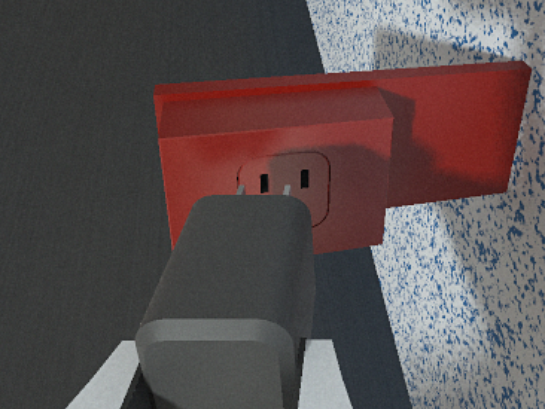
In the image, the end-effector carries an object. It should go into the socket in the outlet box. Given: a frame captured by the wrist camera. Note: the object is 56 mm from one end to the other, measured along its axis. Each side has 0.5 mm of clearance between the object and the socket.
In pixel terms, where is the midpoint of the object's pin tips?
x=267, y=207

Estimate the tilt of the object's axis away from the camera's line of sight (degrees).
41°

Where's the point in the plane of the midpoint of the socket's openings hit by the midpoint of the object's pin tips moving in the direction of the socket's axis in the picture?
x=262, y=172

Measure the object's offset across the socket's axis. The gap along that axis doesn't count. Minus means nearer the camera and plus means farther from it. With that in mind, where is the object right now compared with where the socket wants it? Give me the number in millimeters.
-10.3 mm

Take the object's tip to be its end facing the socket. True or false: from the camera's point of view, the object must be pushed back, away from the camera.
True

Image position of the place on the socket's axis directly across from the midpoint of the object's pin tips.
x=291, y=230

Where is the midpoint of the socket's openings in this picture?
x=285, y=194

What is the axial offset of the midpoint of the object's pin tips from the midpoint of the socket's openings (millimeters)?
16.7 mm

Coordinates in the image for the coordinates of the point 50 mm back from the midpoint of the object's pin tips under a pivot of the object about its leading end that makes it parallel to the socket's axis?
x=290, y=367

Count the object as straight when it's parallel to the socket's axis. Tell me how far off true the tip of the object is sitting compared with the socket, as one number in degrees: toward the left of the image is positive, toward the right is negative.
-15°

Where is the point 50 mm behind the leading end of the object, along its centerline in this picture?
x=226, y=371

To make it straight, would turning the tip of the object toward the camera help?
Yes

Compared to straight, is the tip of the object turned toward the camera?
No

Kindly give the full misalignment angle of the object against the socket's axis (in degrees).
15°
